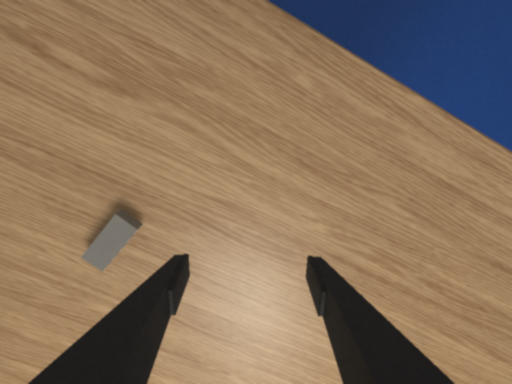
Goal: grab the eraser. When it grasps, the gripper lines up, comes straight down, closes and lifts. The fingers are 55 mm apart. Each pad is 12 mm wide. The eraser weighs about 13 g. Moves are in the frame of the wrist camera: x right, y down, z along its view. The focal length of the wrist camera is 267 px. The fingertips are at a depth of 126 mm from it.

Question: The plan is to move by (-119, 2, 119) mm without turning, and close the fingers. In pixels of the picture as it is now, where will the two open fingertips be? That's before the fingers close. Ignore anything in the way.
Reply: (91, 231) and (152, 232)

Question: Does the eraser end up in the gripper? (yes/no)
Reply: yes

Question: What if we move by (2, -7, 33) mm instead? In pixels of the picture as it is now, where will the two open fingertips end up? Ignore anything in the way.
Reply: (206, 237) and (298, 238)

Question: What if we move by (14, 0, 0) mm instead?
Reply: (220, 264) and (336, 266)
